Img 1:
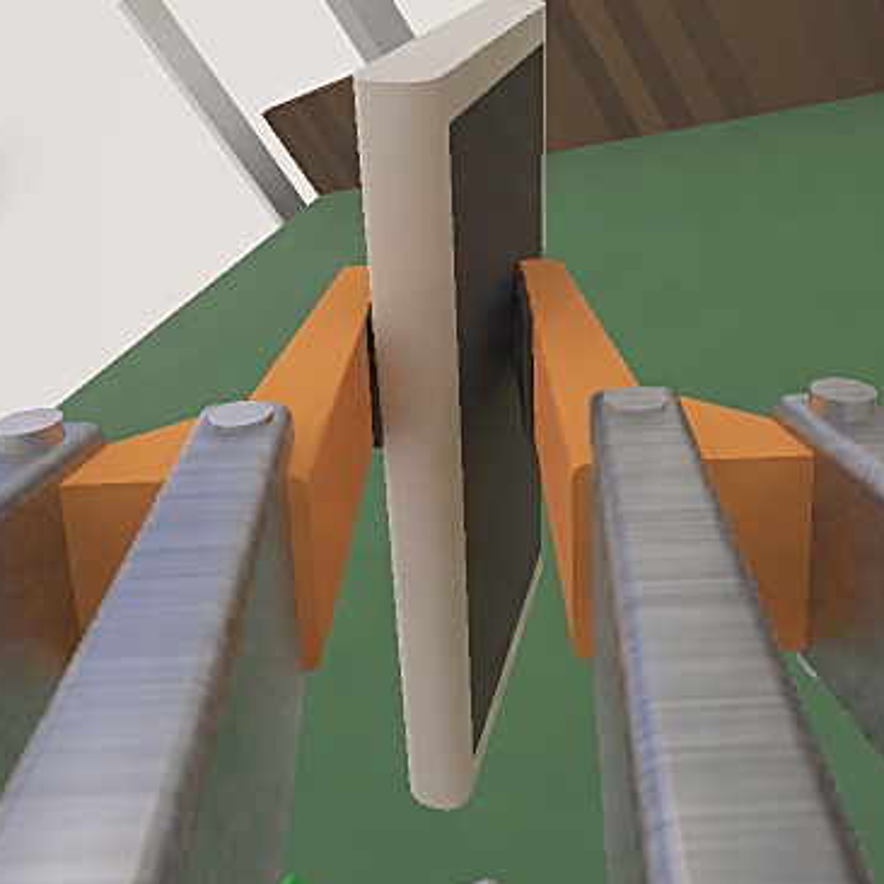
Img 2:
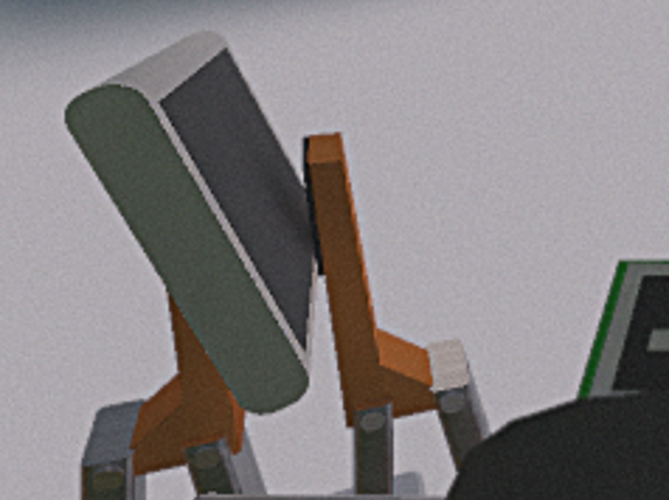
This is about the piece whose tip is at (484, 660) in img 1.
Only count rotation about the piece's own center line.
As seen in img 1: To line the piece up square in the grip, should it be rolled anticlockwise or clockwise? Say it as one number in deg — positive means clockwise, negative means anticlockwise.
-18

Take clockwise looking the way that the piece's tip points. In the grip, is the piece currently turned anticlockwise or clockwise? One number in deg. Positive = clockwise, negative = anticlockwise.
18

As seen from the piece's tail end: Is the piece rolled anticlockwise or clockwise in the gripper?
clockwise

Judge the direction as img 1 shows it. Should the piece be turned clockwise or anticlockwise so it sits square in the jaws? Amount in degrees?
anticlockwise, 18°
